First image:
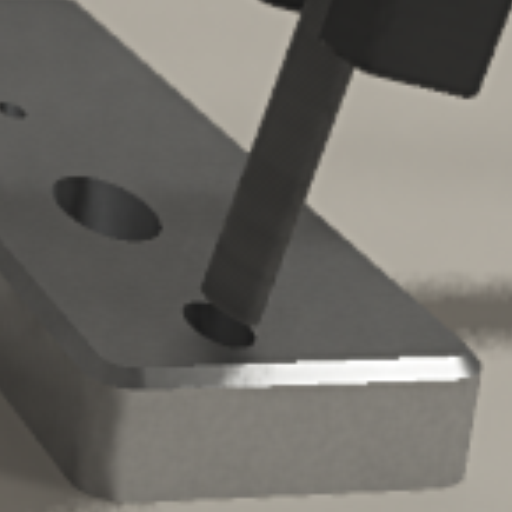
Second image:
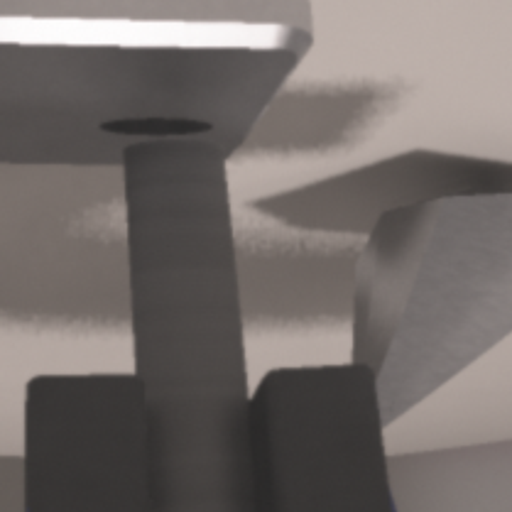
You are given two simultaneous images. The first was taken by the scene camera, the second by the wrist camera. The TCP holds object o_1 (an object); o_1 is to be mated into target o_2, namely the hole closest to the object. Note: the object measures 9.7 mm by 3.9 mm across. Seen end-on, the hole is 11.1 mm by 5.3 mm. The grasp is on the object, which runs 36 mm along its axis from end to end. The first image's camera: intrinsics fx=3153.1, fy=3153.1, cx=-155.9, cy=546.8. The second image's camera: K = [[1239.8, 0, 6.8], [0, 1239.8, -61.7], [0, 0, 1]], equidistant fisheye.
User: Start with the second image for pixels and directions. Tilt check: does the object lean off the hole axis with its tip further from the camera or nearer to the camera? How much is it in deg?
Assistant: further, 14°
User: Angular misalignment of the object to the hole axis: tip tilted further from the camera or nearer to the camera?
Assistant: further
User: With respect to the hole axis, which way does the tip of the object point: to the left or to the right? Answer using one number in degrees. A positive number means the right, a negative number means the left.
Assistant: -2
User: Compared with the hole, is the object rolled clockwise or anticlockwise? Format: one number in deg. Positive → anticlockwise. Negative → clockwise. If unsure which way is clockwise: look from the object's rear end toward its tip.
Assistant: 3
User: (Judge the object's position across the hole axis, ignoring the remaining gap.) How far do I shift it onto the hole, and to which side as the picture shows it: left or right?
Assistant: 2 mm to the left
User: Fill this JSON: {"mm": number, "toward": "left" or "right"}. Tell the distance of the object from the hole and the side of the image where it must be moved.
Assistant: {"mm": 2, "toward": "left"}
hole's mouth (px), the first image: [218, 324]
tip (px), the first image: [229, 305]
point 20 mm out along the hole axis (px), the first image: [246, 103]
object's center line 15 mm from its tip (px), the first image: [289, 144]
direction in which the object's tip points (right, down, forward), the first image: [-0.30, 0.89, 0.35]
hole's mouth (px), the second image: [156, 126]
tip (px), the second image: [173, 149]
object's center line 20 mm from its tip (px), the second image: [189, 345]
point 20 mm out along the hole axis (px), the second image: [161, 334]
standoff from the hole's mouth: 2 mm
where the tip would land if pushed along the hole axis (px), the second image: [172, 126]
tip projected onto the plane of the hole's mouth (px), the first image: [226, 331]
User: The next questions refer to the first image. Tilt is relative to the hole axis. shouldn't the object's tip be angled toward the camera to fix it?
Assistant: no
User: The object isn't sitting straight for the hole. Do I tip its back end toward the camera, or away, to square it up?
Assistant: Toward
